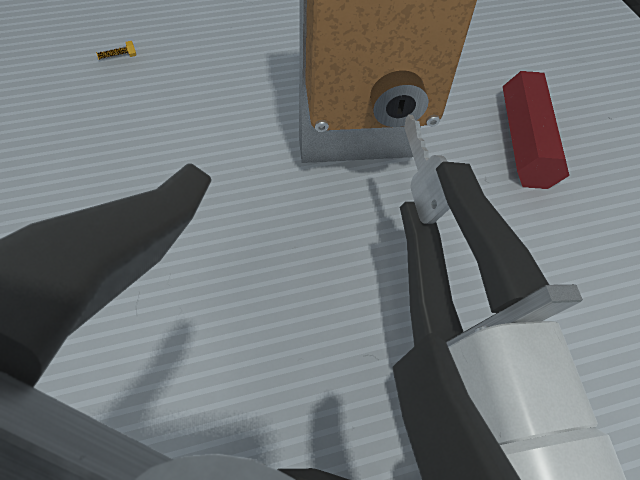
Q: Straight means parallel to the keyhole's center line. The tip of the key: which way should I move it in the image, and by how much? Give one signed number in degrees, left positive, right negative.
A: -2°
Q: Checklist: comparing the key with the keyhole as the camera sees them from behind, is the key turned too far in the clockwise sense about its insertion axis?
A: Yes
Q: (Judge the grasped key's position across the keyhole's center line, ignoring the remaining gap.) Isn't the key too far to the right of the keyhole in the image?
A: Yes
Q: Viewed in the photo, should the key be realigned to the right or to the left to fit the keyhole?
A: Left
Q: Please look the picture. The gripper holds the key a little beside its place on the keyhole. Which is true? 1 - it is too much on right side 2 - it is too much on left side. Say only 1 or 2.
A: 1
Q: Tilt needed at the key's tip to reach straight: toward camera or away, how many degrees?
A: Away, 9°
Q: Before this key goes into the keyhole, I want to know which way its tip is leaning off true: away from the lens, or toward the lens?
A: Toward the lens
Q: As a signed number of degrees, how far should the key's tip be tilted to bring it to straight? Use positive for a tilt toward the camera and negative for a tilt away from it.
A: -9°
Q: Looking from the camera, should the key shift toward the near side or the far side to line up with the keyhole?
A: Far side
